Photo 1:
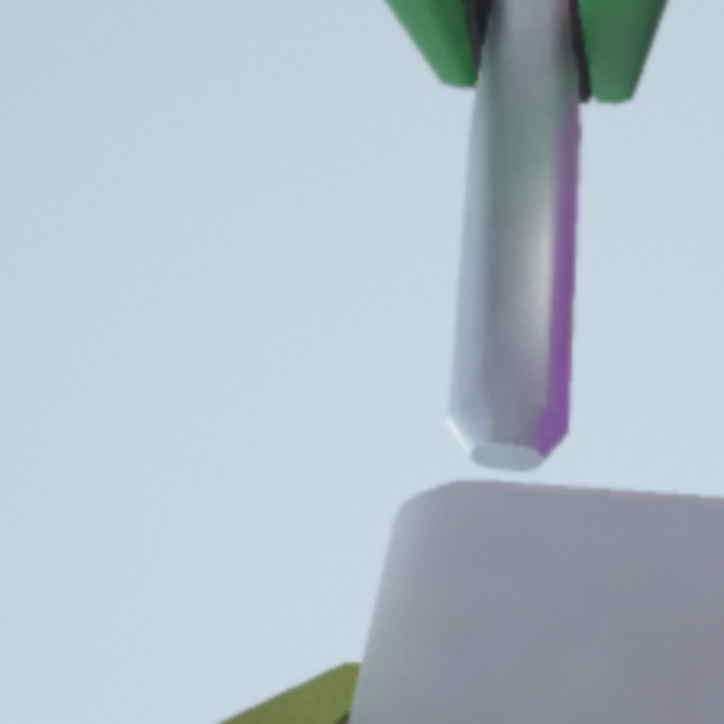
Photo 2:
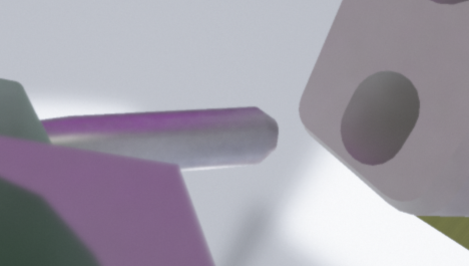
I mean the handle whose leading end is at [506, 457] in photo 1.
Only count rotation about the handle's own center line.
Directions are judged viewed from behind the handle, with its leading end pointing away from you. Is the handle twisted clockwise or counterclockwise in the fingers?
Counterclockwise
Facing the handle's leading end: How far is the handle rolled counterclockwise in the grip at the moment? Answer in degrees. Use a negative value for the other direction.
-14.4
